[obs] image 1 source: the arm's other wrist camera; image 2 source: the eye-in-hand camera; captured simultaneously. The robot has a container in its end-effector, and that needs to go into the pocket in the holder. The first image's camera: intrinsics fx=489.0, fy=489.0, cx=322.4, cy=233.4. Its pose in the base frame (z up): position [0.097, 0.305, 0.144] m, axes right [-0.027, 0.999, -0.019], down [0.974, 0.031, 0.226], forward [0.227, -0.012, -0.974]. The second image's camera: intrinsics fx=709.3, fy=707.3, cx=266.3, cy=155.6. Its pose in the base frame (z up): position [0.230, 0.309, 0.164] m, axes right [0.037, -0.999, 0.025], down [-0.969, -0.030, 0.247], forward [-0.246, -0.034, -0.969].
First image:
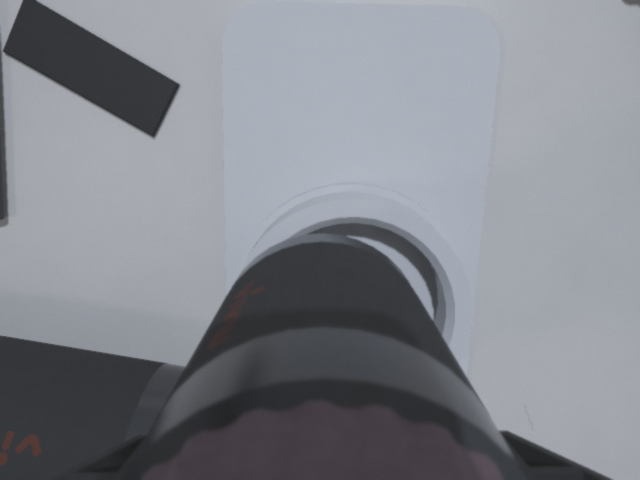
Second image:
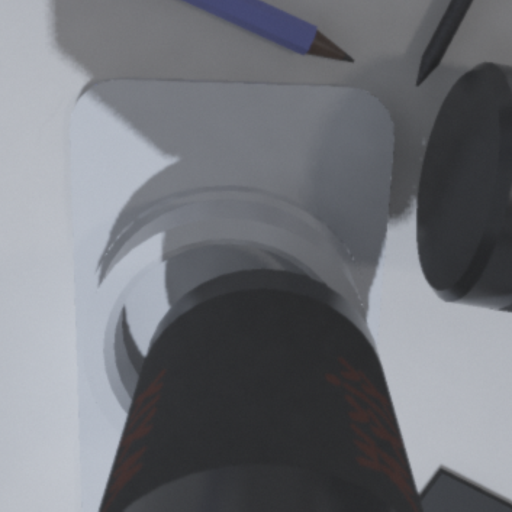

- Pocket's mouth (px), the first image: [351, 318]
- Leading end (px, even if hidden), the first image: [321, 327]
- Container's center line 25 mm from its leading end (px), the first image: [322, 376]
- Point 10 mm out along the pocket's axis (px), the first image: [353, 334]
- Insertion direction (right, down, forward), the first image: [0.02, -0.23, 0.97]
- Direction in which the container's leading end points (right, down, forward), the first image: [-0.01, -0.20, 0.98]
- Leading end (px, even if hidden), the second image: [262, 371]
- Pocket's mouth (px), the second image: [227, 354]
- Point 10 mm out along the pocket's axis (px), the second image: [225, 378]
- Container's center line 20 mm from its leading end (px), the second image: [262, 431]
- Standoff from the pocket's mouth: 6.9 mm
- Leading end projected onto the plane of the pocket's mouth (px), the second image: [262, 354]
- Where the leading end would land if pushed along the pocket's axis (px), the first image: [322, 317]
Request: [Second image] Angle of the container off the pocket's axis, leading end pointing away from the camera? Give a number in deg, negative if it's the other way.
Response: -1.4
